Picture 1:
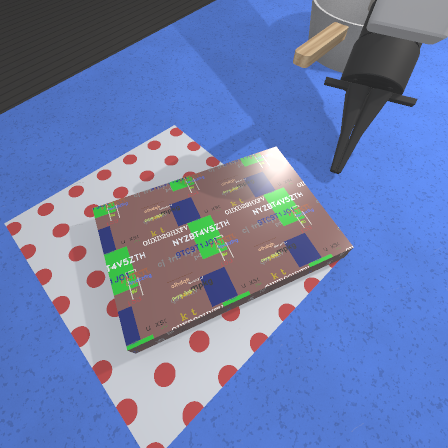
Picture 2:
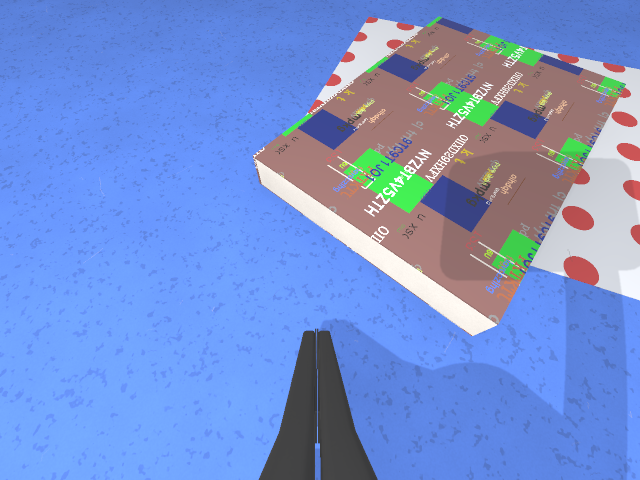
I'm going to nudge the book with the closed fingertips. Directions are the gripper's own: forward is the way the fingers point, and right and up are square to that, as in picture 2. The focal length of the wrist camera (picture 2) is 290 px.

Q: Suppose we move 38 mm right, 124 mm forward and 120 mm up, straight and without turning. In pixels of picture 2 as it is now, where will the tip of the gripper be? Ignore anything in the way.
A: (372, 68)

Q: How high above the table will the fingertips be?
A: 25 mm

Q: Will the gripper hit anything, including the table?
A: Yes

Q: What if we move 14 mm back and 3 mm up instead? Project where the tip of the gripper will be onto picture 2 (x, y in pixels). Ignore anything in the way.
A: (316, 360)

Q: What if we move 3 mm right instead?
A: (324, 341)

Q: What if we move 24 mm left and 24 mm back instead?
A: (247, 392)
